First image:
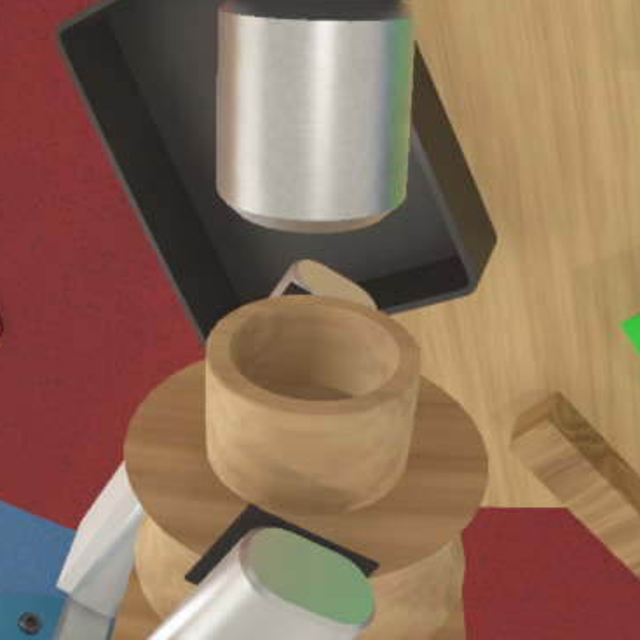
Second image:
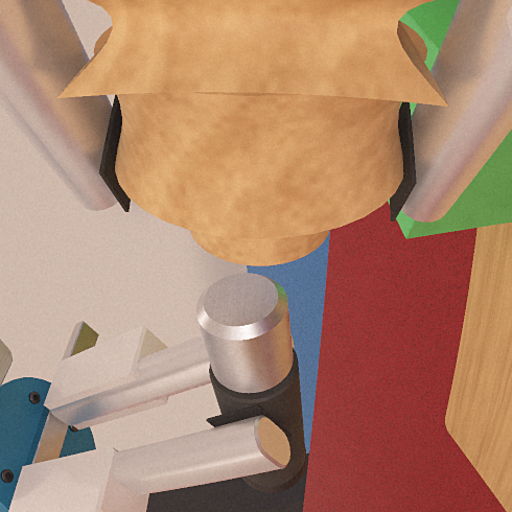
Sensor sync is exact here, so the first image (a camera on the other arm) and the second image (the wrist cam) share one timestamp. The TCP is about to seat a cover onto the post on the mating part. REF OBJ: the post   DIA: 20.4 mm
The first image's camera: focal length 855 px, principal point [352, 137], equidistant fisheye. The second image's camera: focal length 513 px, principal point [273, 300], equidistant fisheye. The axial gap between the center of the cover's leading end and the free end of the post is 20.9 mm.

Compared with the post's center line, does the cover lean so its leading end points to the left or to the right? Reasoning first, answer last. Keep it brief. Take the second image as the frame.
Leading end at [259, 217]
30 mm back along its center line: [260, 68]
If it were straight, that would be at [240, 66]
The difference has a component of 19.2 px to the right
At about 6.44 px/mm, that's 19.2 / 6.44 = 3.0 mm
Its rear end leans asin(3.0 / 30) = 6° that way, so its leading end points to the left
Answer: Left
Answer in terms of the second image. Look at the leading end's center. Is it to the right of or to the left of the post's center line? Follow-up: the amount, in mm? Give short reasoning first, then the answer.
Leading end at [259, 217], post at [240, 298]
Gap along the axis ≈ 20.9 mm
Pushed straight on, it lands at [270, 296]
Its miss has a component of 29.6 px to the right
Scale that way ≈ 4.63 px/mm
Offset = 29.6 / 4.63 = 6.4 mm
Answer: Right, 6.4 mm
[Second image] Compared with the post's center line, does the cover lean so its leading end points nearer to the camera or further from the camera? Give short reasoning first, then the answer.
If it were straight, the cover would be seen about 54° from end-on
It's seen about 51° from end-on
Its rear end leans 54 - 51 = 3° nearer to the camera, so its leading end points further from the camera
Answer: Further
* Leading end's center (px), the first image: [314, 349]
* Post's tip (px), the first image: [311, 206]
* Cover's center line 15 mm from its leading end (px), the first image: [307, 439]
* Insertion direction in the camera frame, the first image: [0.04, -0.97, -0.24]
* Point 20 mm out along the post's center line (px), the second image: [226, 224]
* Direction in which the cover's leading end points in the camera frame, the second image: [-0.02, 0.67, 0.74]
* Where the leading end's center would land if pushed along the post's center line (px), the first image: [318, 189]
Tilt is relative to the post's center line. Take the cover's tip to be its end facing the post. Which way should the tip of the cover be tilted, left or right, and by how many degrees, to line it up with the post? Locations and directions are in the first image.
Left, 2 degrees
